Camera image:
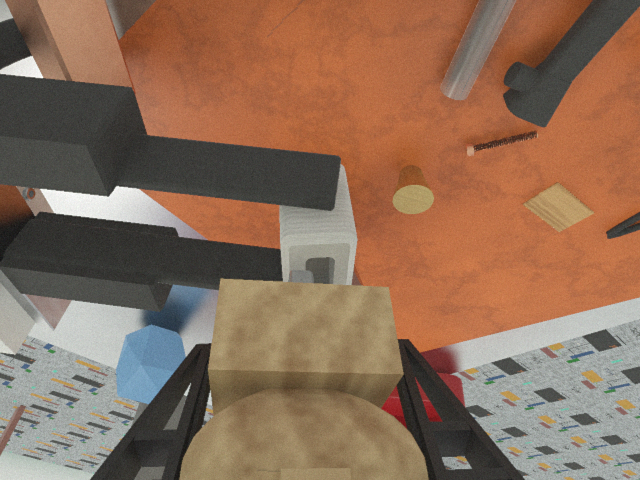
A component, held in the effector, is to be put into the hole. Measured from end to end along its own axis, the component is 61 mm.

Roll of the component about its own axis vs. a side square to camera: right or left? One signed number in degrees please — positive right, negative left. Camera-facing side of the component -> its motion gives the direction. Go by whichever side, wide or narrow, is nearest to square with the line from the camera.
6
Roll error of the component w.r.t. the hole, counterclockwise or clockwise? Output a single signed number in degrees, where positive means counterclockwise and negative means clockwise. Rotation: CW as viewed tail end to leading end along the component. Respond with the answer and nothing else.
-7
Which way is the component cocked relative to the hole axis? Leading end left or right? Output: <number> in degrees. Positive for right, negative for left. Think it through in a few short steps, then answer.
Leading end at (297, 292)
30 mm back along its center line: (298, 408)
If it were straight, that would be at (303, 407)
The difference has a component of 5.6 px left
At about 4.64 px/mm, that's 5.6 / 4.64 = 1.2 mm
Its tail end leans asin(1.2 / 30) = 2° that way, so its leading end points right
Answer: 2
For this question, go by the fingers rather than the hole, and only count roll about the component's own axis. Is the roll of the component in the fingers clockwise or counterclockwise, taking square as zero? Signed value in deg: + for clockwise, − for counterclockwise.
7
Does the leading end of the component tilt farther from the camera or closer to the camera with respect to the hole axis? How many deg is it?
0 degrees
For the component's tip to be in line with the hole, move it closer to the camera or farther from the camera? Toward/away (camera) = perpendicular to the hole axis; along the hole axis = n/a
Farther
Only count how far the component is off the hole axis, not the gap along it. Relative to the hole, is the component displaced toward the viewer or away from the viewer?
Toward the viewer
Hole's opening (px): (319, 282)
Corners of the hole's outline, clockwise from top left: (305, 258), (335, 256), (331, 303), (305, 305)
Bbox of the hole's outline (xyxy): [305, 256, 335, 305]
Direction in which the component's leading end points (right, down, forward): [-0.04, -0.75, 0.66]
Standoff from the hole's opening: 3.5 mm
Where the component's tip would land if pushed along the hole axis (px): (296, 281)
